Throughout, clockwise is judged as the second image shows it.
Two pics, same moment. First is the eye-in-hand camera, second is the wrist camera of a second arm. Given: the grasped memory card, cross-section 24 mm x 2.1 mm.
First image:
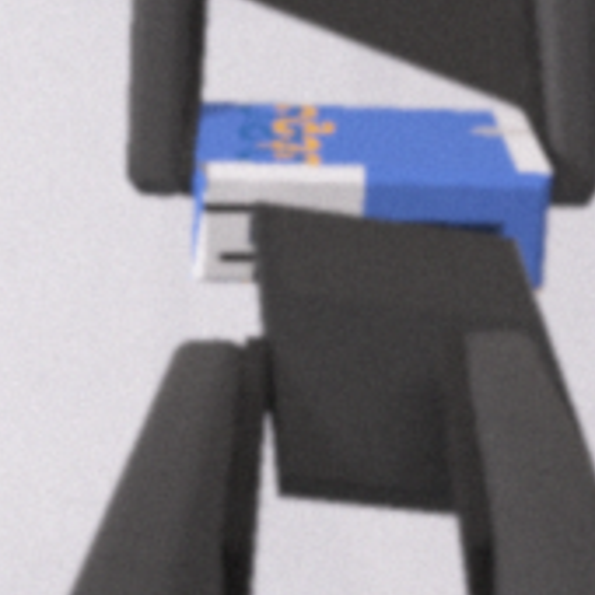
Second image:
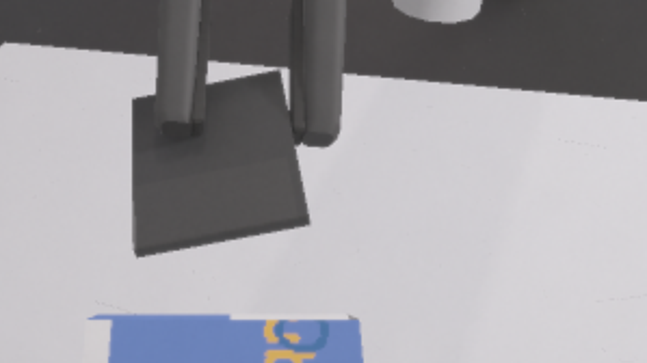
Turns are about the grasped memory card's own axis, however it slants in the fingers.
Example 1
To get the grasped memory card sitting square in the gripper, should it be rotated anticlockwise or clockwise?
Clockwise
